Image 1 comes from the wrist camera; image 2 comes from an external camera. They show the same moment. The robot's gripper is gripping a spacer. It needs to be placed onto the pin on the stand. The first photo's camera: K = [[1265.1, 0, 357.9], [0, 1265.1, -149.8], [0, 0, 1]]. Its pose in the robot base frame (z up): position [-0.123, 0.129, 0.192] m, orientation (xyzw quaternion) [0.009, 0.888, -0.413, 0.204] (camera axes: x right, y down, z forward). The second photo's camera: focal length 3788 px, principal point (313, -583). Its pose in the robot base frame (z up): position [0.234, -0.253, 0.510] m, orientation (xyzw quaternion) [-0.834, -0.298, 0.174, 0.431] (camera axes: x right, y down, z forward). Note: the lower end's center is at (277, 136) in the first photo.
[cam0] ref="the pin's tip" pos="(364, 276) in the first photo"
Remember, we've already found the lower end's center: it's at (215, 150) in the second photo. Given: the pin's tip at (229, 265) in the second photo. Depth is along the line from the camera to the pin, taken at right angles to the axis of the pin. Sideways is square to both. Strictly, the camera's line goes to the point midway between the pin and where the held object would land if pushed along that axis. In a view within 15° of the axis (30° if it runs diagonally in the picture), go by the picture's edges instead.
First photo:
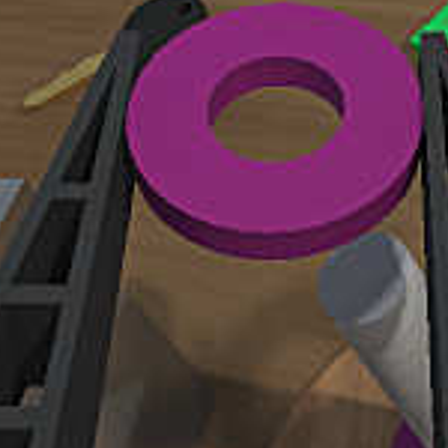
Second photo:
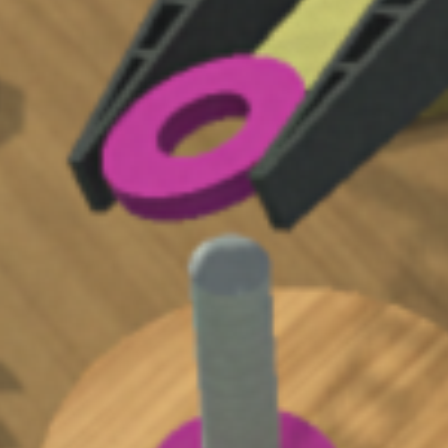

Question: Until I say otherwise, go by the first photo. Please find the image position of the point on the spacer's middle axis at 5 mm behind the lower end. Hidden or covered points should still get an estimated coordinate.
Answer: (275, 107)
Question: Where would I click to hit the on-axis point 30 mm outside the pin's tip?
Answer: (266, 134)
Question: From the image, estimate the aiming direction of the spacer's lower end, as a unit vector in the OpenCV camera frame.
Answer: [0.00, 0.80, 0.61]
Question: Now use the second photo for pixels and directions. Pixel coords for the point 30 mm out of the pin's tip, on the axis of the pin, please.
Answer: (220, 129)
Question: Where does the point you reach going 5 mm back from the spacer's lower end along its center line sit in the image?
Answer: (203, 125)
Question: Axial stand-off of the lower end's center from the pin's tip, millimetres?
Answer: 27.1 mm
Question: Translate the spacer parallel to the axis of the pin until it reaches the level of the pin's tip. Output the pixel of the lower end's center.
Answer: (223, 273)
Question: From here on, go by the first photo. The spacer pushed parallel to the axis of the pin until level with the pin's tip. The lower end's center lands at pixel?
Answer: (364, 264)
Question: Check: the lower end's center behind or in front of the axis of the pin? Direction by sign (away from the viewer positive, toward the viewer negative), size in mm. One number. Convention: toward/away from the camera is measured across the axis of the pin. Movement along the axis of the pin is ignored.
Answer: 1.6
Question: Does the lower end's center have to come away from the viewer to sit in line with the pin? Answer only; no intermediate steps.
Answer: No
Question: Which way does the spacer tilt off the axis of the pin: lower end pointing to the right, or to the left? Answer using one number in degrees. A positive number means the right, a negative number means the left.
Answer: -19.4
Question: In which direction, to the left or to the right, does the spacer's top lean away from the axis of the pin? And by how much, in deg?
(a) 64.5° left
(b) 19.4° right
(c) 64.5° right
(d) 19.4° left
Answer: b
